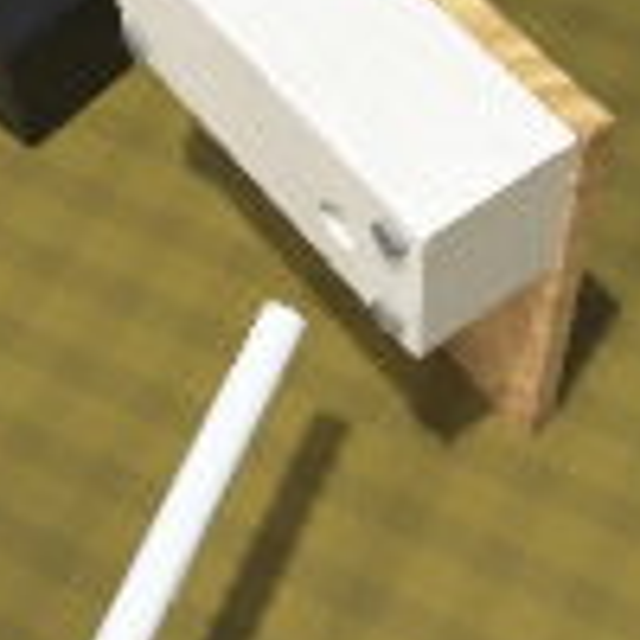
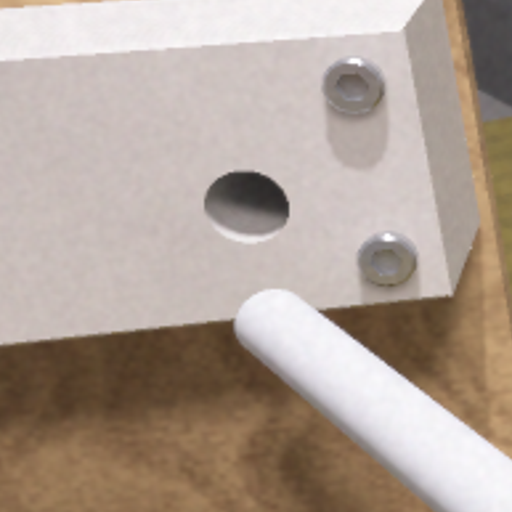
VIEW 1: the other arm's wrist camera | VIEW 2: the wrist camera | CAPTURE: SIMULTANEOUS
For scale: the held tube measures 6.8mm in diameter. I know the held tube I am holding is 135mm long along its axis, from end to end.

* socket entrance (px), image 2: (247, 206)
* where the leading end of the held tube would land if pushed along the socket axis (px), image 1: (352, 274)
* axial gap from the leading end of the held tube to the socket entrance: 12.2 mm
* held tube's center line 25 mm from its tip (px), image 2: (368, 400)
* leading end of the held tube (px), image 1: (284, 319)
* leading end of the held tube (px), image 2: (271, 321)
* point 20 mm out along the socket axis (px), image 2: (195, 273)
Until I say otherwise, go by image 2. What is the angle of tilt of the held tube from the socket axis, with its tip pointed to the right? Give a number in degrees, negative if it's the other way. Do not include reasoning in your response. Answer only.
-30
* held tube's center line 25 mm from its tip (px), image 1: (209, 469)
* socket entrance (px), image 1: (337, 225)
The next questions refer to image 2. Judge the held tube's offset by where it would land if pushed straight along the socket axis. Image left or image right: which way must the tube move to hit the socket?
Image left
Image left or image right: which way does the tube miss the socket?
Image right
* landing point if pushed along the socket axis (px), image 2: (298, 279)
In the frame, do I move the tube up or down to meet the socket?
up
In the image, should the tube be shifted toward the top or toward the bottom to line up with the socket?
Toward the top
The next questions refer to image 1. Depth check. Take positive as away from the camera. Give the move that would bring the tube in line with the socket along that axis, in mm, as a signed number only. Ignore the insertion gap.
-6.1
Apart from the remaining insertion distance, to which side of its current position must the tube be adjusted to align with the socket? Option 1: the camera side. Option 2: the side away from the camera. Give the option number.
1
